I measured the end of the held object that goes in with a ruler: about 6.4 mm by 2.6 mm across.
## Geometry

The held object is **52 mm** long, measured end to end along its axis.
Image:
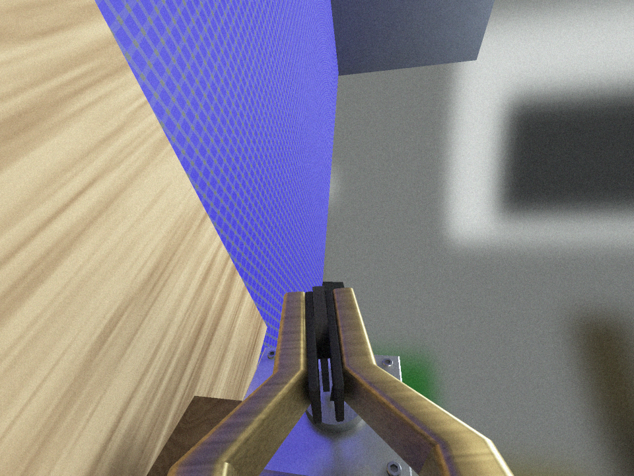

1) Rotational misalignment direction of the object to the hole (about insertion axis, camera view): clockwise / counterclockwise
counterclockwise

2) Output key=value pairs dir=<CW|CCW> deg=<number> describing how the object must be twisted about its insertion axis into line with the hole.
dir=CW deg=11.9

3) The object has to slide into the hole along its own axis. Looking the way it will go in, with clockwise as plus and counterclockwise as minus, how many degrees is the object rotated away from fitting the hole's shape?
-11.9°

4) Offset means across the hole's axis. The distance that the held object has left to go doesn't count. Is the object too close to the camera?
No.

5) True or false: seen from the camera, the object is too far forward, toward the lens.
False

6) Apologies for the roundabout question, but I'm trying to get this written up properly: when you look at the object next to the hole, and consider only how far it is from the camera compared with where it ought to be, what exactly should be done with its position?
Move it closer to the camera

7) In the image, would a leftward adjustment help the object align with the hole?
No

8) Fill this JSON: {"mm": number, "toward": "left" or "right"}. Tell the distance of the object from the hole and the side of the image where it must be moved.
{"mm": 3.0, "toward": "right"}

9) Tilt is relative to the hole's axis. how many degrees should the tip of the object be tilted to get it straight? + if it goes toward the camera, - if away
+13.1°

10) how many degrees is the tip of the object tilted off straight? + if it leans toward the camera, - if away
-13.1°

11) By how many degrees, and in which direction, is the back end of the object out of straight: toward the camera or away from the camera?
13.1°, toward the camera
